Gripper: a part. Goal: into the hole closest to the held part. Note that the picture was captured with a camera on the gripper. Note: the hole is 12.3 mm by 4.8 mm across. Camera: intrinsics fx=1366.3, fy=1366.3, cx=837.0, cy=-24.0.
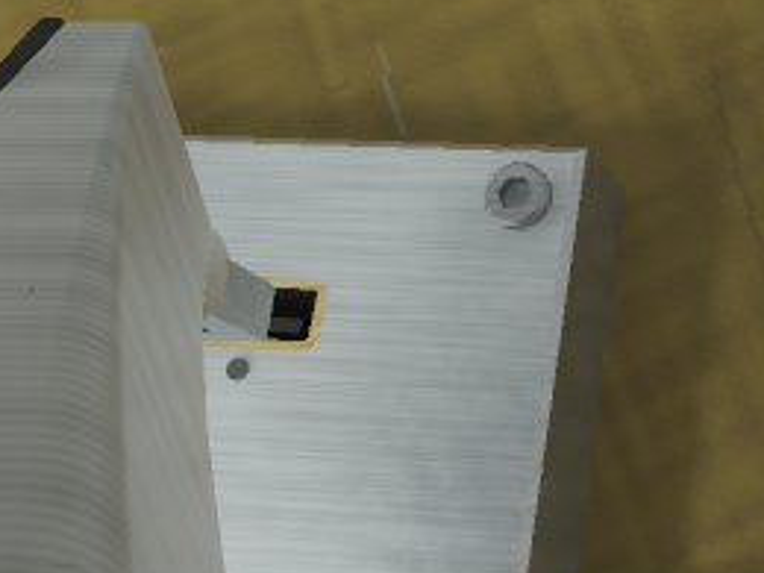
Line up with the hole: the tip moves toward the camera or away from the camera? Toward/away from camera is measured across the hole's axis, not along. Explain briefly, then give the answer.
Tip at [195, 314], hole at [251, 312]
Gap along the axis ≈ 21.8 mm
Pushed straight in, it lands at [319, 356]
Its miss has a component of 80.8 px toward the camera
Scale that way ≈ 9.68 px/mm
Offset = 80.8 / 9.68 = 8.3 mm
Answer: away
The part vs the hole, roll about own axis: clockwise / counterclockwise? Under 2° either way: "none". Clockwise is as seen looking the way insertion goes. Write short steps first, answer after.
Across its tip, its midline runs from [189, 343] to [201, 285]
Matched to the hole, that would run from [188, 343] to [203, 285]
So it's rolled about 4° counterclockwise
Answer: counterclockwise
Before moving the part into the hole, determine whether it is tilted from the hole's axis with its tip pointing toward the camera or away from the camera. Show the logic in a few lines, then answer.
Tip at [195, 314]
10 mm back along its center line: [136, 285]
If it were straight, that would be at [121, 288]
The difference has a component of 11.2 px toward the camera
At about 12.28 px/mm, that's 11.2 / 12.28 = 0.9 mm
Its tail end leans asin(0.9 / 10) = 5° that way, so its tip points away from the camera
Answer: away
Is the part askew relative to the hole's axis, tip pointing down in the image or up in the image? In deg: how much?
3° down
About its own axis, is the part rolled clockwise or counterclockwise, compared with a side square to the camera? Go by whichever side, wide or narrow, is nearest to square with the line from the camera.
counterclockwise
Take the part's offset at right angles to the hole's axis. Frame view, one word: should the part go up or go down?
up
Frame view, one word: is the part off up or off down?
down
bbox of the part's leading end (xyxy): [112, 285, 277, 343]
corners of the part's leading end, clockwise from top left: [125, 285], [277, 285], [267, 343], [112, 343]
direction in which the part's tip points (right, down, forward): [0.00, 0.43, 0.90]
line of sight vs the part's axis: 27°
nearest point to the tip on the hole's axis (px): [118, 262]
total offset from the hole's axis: 8.5 mm
